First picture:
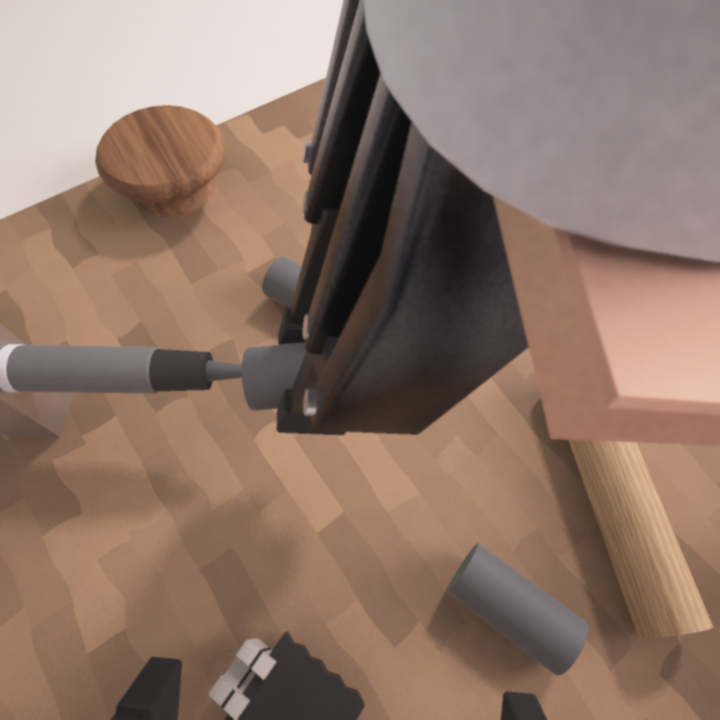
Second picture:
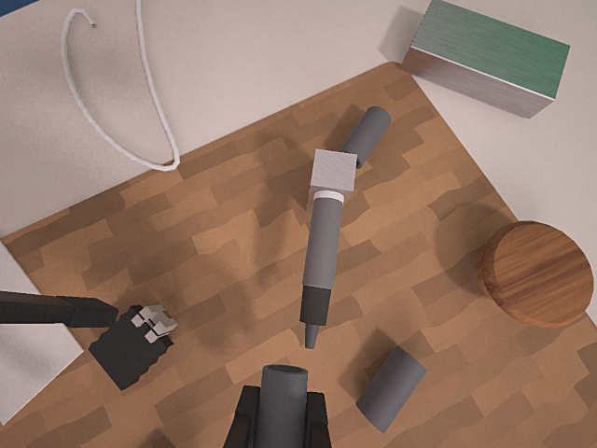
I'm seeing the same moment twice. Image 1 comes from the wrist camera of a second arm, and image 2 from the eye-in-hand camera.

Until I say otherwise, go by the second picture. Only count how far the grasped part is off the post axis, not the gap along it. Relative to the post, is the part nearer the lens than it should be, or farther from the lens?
Nearer

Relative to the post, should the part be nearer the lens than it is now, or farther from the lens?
Farther

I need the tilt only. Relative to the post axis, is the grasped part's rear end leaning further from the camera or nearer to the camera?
Nearer

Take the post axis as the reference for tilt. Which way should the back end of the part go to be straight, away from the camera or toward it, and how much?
Away from the camera, 5 degrees.

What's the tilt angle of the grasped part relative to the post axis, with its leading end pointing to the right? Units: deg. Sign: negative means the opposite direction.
-4
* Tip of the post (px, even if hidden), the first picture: [242, 371]
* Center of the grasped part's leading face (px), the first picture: [250, 379]
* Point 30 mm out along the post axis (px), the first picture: [335, 372]
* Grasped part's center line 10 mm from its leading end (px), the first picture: [284, 376]
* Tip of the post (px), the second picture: [309, 348]
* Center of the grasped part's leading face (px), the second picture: [285, 368]
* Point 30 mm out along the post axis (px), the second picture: [299, 421]
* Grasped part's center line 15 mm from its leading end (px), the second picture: [281, 412]
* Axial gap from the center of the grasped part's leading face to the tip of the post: 6.2 mm
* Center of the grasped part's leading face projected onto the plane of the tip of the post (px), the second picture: [287, 352]
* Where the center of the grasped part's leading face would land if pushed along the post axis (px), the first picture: [228, 378]

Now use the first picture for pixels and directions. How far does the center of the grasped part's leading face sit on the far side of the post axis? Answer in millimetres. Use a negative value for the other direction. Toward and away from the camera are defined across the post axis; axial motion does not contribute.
-17.8
